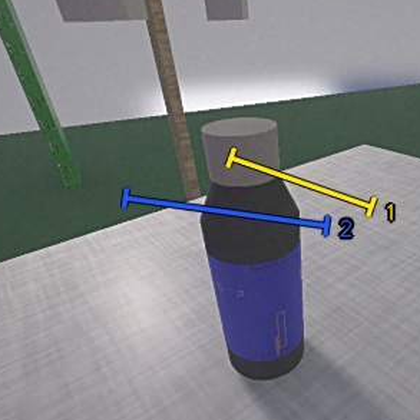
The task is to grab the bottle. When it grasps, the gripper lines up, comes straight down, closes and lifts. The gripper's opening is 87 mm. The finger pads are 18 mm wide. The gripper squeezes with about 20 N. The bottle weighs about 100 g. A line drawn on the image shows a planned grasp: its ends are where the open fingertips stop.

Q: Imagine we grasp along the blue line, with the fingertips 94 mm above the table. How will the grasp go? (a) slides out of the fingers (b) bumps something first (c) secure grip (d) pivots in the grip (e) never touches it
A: a
